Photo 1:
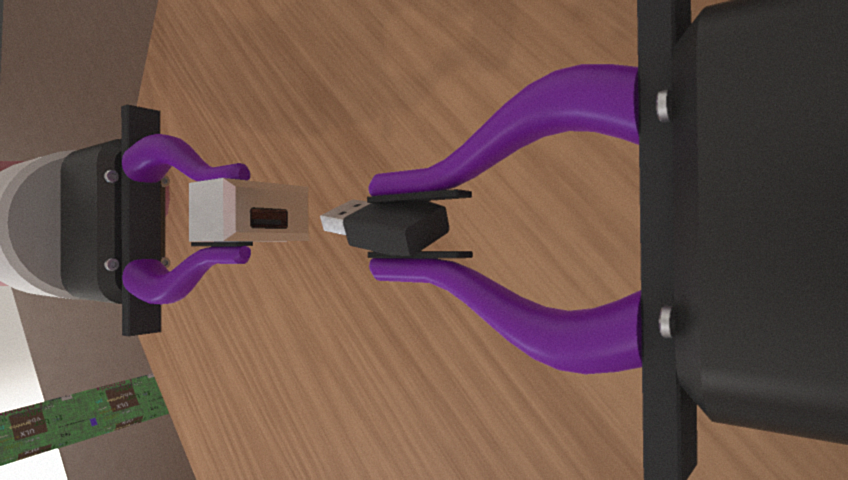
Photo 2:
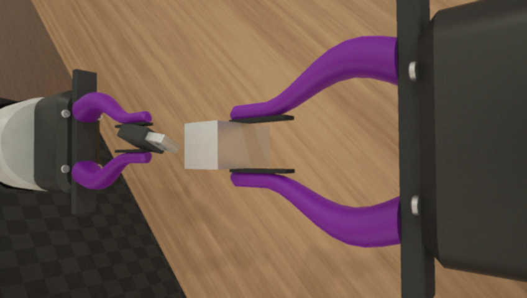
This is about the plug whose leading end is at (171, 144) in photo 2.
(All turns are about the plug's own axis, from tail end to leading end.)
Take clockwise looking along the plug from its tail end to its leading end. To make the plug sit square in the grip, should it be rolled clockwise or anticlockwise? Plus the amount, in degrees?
Clockwise, 25°

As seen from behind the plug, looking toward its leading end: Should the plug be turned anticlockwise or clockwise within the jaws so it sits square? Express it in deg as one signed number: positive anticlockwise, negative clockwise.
-25

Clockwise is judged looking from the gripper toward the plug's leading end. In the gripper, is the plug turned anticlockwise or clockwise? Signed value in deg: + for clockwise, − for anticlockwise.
-25

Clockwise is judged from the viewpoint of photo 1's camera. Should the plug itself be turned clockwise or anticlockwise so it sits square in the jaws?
Clockwise

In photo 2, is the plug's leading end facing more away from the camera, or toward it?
Toward
